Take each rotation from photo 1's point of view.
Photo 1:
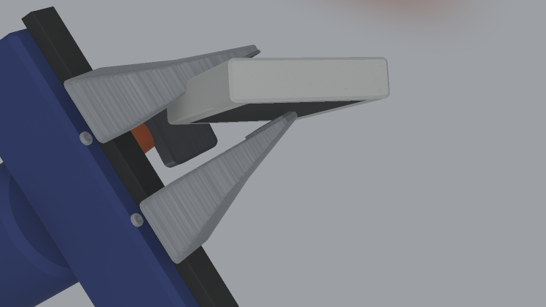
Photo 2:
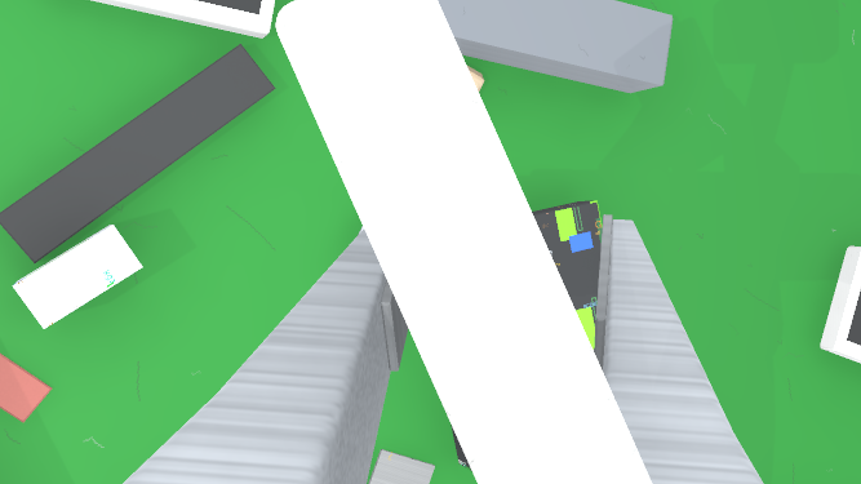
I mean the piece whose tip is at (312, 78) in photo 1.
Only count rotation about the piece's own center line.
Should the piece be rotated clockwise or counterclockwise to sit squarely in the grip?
Counterclockwise
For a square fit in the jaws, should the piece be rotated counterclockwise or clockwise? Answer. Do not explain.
Counterclockwise
